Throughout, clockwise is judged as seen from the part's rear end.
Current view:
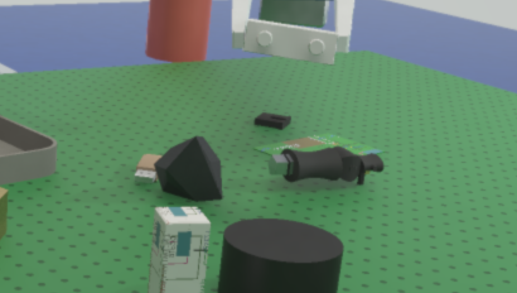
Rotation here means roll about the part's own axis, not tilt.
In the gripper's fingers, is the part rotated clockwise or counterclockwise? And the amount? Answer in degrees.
counterclockwise, 7 deg

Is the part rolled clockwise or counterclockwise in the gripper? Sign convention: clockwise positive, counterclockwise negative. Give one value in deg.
-7
